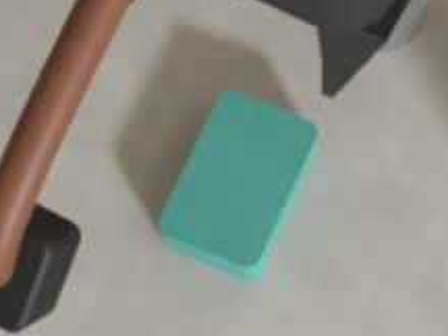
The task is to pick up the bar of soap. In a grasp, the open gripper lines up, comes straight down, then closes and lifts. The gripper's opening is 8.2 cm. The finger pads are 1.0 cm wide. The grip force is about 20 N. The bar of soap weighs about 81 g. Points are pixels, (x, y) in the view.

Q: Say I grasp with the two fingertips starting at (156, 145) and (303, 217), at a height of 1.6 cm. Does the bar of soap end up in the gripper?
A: Yes.
